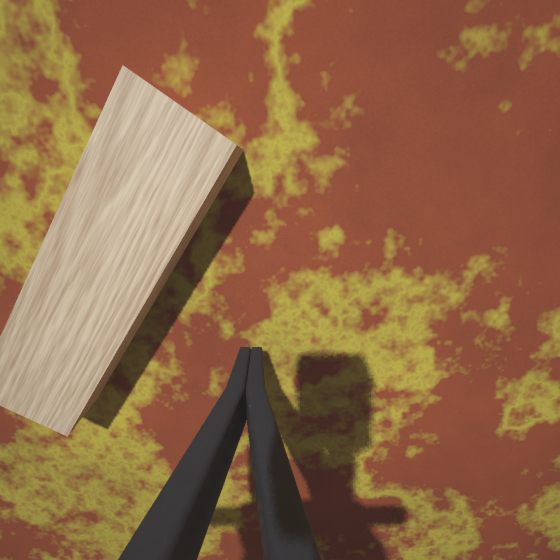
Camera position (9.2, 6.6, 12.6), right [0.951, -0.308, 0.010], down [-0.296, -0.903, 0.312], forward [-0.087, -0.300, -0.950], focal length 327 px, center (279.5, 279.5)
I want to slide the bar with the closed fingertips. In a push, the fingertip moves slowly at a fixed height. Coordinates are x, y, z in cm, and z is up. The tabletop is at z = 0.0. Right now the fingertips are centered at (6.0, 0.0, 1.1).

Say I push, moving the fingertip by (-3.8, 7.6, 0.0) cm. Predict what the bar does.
It slides, and turns counterclockwise by about 35° (seen from above).
